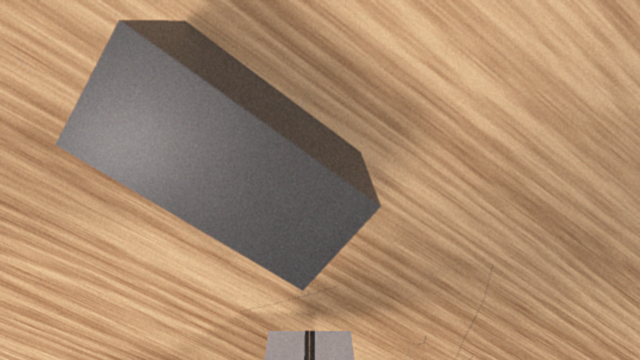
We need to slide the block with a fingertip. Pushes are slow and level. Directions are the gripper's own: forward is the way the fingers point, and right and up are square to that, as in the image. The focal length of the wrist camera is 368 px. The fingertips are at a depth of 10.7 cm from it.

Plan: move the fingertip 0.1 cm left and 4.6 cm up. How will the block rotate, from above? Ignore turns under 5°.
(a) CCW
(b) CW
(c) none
a

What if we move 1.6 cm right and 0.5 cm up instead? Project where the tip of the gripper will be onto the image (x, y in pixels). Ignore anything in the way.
(364, 333)
